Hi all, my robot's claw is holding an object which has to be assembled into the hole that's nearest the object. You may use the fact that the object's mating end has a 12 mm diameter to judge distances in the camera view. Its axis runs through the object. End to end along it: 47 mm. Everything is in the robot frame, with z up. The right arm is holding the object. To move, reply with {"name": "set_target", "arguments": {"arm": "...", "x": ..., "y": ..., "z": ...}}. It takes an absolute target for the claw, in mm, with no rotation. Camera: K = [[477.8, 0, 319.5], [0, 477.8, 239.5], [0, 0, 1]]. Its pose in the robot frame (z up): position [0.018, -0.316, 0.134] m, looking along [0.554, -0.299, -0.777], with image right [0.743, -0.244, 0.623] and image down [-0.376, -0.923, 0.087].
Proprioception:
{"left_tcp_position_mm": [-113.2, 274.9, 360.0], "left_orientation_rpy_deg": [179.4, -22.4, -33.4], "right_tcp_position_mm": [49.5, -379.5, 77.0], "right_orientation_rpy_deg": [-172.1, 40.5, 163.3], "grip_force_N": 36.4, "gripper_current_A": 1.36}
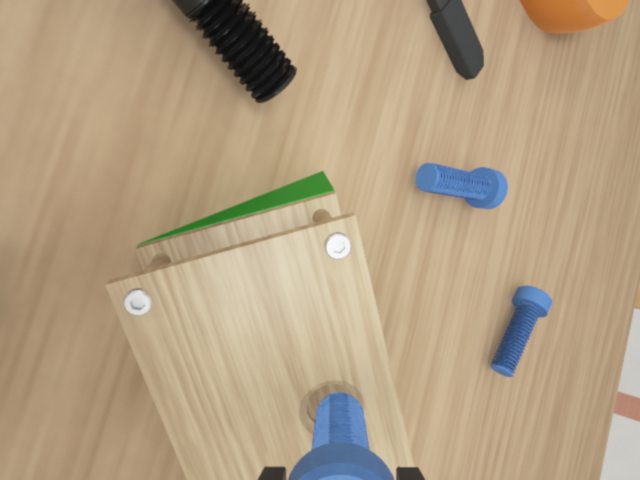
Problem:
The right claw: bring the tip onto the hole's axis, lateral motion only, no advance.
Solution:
{"name": "set_target", "arguments": {"arm": "right", "x": 48.2, "y": -379.8, "z": 76.2}}
